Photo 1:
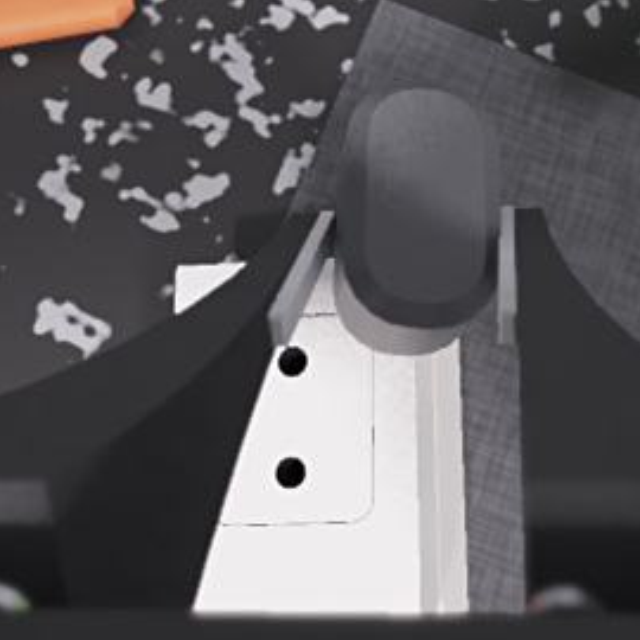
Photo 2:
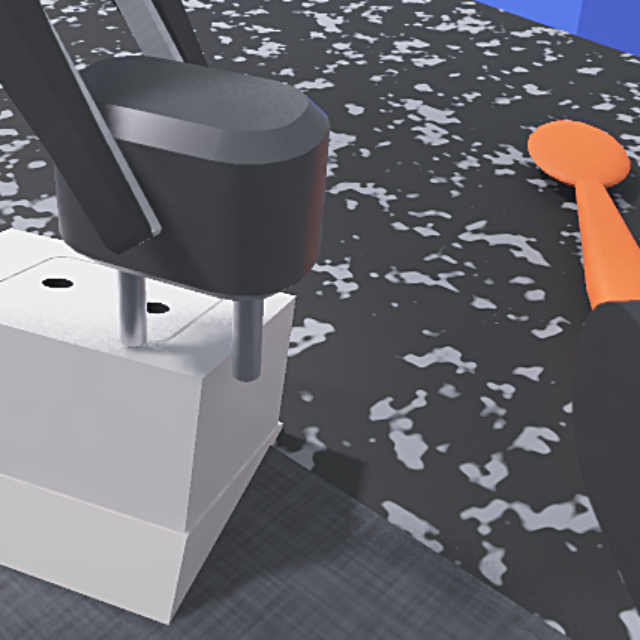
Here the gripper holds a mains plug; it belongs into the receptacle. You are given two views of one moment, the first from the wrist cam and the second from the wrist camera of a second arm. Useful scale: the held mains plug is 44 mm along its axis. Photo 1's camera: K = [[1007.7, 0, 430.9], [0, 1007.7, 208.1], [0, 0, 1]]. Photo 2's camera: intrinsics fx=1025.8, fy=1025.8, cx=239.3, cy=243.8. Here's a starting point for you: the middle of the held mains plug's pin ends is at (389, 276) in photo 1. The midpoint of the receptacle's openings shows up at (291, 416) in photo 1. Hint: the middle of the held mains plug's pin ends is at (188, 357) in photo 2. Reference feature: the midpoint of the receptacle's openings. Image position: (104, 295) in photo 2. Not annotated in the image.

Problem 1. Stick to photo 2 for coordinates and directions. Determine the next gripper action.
Swing the mains plug's back end 6° right and 15° farther from the camera, pivoting on its leading end. Shift the mains plug 14.4 mm left and 26.0 mm farther from the camera. Then push it straight in.
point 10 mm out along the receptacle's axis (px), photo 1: (276, 409)
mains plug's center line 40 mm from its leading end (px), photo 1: (422, 201)
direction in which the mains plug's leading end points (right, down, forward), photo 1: [-0.16, 0.33, 0.93]
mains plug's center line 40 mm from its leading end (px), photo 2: (188, 116)
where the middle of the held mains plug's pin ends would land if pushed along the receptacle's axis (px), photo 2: (188, 362)
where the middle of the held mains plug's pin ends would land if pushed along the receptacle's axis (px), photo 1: (390, 277)

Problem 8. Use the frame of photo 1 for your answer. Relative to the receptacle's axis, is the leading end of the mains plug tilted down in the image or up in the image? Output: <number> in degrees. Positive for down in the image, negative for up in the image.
1

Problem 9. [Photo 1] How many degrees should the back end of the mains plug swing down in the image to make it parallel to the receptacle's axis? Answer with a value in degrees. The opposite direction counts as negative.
1

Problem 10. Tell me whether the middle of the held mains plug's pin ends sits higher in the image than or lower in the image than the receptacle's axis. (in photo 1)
higher

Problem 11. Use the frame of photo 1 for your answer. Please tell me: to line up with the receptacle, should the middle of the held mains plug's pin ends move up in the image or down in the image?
down
